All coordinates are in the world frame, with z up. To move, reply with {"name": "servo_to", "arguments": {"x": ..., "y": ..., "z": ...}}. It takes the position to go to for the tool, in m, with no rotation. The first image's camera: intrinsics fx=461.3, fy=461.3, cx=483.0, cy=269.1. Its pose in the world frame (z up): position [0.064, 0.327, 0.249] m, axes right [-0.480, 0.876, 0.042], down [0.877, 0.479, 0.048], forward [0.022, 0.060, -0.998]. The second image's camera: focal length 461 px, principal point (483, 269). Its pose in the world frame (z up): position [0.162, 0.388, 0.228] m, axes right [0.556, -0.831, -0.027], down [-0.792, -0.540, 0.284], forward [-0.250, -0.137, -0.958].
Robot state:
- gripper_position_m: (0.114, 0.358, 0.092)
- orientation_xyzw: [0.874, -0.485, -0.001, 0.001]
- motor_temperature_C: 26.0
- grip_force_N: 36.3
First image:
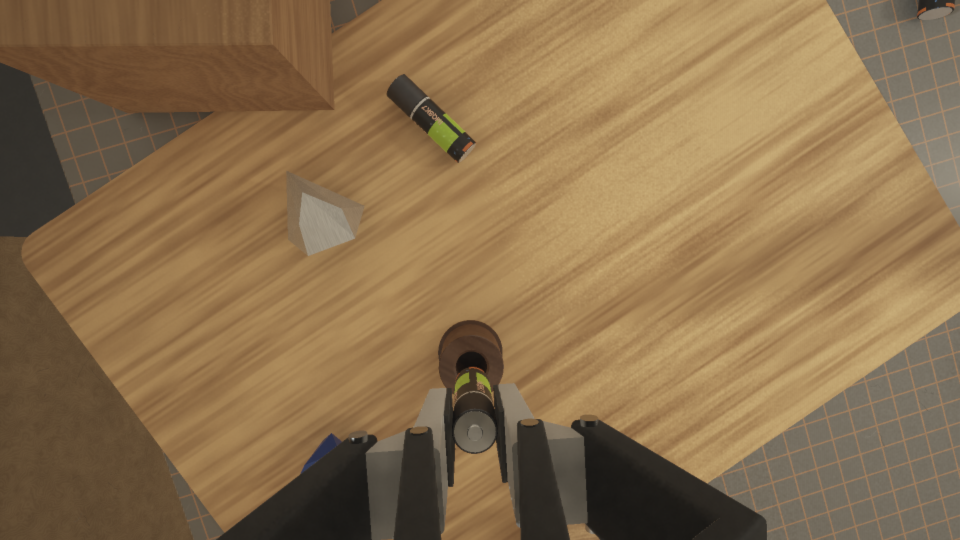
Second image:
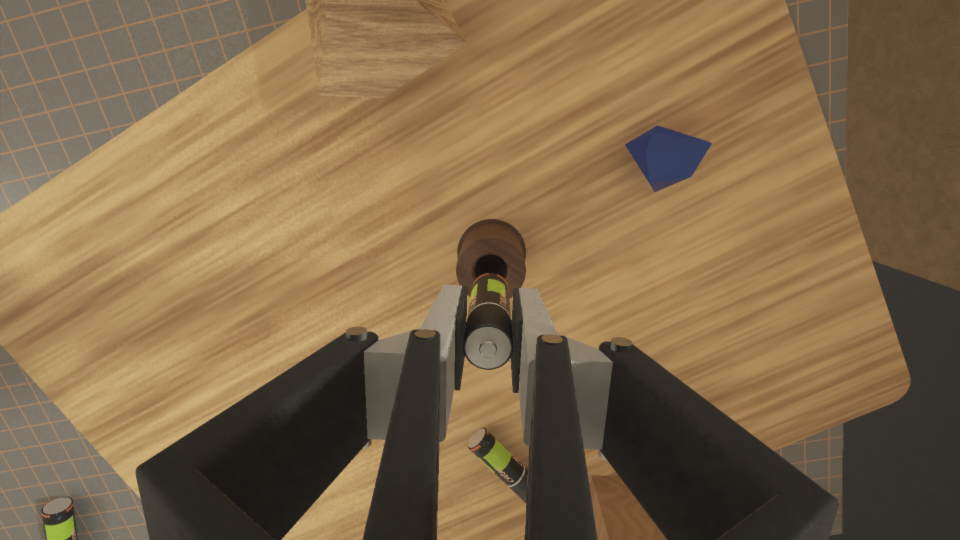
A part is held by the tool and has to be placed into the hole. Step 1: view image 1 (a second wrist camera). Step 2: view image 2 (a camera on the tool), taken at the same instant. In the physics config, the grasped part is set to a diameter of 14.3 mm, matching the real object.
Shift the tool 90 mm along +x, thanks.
{"name": "servo_to", "arguments": {"x": 0.204, "y": 0.358, "z": 0.092}}

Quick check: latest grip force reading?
36.3 N

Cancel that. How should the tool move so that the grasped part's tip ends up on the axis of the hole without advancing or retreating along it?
{"name": "servo_to", "arguments": {"x": 0.114, "y": 0.358, "z": 0.092}}
